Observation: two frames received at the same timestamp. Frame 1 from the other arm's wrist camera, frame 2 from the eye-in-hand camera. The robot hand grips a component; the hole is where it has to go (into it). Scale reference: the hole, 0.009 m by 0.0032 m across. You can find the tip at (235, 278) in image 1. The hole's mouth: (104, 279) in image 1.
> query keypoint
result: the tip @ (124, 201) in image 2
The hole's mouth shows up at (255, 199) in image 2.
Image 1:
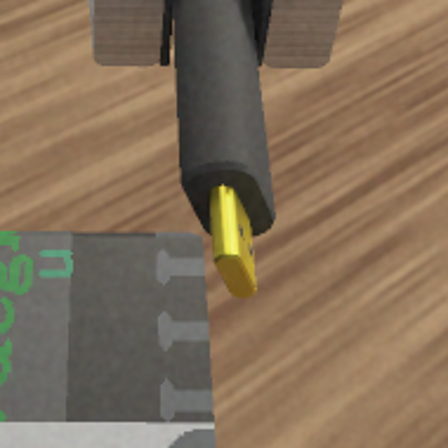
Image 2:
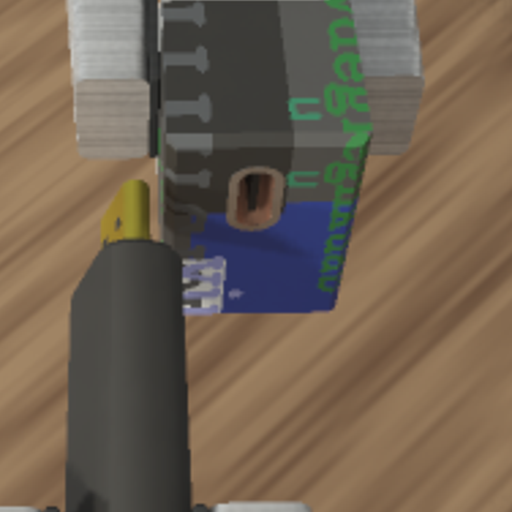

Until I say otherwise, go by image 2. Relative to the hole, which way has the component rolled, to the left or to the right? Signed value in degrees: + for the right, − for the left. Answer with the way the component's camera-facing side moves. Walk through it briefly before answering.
Across its tip, its midline runs from (111, 199) to (137, 204)
Matched to the hole, that would run from (110, 202) to (138, 201)
So it's rolled about 19° to the right
Final answer: +19

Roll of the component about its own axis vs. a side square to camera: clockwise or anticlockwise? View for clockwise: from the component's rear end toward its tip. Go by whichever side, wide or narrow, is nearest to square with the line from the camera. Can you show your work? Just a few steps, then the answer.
Across its tip, its midline runs from (111, 199) to (137, 204)
Square to the camera, that would run from (110, 202) to (138, 201)
So it's rolled about 19° clockwise
Final answer: clockwise
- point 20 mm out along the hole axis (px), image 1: (105, 89)
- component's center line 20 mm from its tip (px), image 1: (219, 89)
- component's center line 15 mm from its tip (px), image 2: (125, 369)
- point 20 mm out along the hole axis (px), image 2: (275, 429)
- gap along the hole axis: 0.2 mm
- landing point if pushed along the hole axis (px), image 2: (124, 200)
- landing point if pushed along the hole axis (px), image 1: (235, 280)

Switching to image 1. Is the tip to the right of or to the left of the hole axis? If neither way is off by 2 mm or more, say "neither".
right

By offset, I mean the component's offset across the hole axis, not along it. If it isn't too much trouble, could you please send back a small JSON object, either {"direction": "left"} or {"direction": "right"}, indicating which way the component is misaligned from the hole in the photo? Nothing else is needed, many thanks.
{"direction": "right"}

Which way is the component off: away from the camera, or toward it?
away

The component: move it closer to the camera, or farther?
Closer
